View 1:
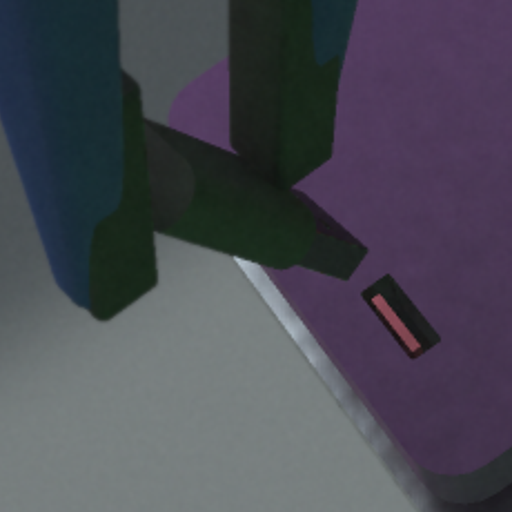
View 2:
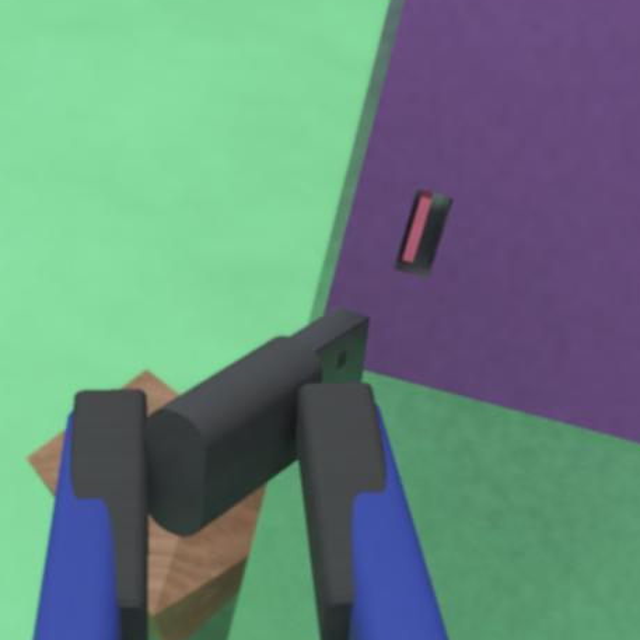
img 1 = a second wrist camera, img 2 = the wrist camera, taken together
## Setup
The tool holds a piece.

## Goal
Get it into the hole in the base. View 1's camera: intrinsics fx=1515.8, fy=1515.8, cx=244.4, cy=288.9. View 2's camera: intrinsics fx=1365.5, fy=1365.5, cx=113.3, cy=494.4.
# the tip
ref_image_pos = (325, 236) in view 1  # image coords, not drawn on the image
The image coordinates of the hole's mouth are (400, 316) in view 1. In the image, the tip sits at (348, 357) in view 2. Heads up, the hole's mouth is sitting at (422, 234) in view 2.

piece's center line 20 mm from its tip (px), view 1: (223, 200)
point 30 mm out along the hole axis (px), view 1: (361, 218)
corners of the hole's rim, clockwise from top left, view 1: (359, 293), (388, 272), (442, 339), (412, 361)
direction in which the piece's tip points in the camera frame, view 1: [0.57, 0.16, 0.81]
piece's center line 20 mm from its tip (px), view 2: (251, 422)
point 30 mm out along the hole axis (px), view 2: (393, 352)
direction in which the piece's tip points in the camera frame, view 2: [0.63, -0.42, 0.65]
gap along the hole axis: 33 mm
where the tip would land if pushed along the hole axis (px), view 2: (385, 228)
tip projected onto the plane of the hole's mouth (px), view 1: (372, 340)
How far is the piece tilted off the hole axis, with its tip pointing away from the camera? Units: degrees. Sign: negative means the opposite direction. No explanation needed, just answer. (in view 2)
3.0
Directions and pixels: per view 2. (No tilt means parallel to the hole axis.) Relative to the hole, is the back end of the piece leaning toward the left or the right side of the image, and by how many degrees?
Toward the left side, 23.5 degrees
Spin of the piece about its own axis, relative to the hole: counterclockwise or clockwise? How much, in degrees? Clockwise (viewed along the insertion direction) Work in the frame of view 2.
9.4° counterclockwise
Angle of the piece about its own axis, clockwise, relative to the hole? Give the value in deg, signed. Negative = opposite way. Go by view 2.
-9.4
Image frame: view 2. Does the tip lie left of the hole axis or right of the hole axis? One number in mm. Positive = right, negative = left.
-5
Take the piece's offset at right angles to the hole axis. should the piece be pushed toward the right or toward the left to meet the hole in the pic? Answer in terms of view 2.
toward the right
